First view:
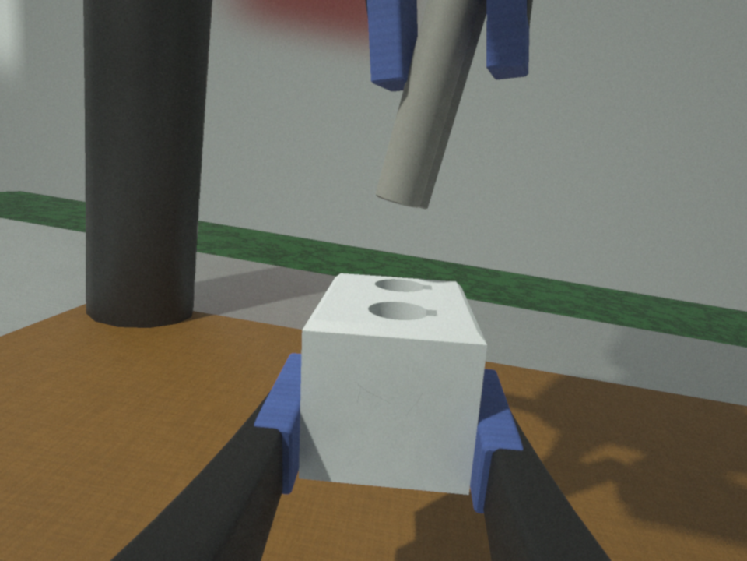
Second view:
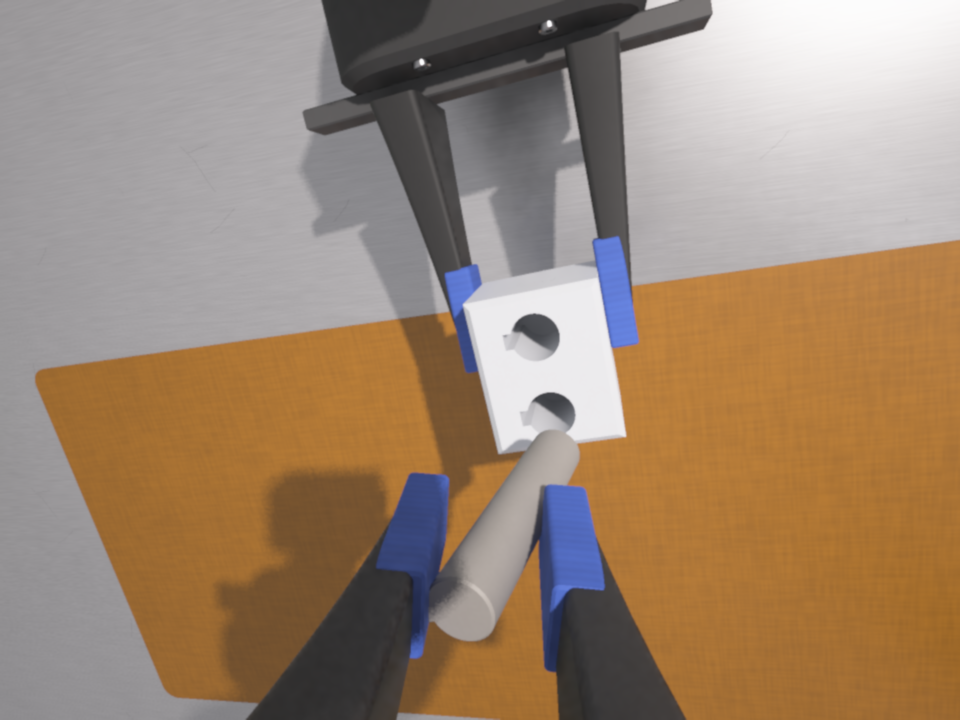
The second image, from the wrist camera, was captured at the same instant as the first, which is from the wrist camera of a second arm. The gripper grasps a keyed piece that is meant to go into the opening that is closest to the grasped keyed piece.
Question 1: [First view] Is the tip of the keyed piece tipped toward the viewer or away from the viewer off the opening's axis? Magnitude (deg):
1.4° away
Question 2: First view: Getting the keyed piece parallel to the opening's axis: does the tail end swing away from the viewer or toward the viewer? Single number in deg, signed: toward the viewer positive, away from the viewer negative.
-1.4
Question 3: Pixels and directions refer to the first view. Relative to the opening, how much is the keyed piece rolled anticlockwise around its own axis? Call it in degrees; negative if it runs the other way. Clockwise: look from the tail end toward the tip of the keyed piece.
11.8
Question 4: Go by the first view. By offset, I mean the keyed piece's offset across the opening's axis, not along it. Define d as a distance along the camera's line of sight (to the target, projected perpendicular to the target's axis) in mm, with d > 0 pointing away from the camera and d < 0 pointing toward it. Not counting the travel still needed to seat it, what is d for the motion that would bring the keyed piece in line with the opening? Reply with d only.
-1.1
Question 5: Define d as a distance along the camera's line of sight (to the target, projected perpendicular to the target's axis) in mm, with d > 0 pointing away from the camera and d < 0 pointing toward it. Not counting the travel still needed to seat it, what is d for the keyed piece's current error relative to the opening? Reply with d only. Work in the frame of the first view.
1.1
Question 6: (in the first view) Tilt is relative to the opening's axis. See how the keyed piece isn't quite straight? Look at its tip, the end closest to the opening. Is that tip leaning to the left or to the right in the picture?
Left
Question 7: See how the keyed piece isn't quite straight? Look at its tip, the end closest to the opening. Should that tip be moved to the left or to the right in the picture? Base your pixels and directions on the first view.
Right
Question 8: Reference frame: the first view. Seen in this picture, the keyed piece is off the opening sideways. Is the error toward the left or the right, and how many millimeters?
Toward the left, 2.2 mm
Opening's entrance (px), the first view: [399, 285]
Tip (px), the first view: [397, 201]
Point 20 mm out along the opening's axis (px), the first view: [405, 209]
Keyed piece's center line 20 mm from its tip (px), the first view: [419, 122]
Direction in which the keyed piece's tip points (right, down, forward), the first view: [-0.26, 0.93, 0.27]
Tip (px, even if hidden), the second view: [555, 451]
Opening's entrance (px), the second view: [551, 414]
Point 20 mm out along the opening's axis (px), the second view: [546, 445]
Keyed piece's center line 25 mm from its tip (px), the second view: [524, 503]
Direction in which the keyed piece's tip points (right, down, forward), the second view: [0.37, -0.30, 0.88]
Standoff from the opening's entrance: 21.9 mm
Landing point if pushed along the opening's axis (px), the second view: [559, 417]
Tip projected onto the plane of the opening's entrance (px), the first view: [391, 283]
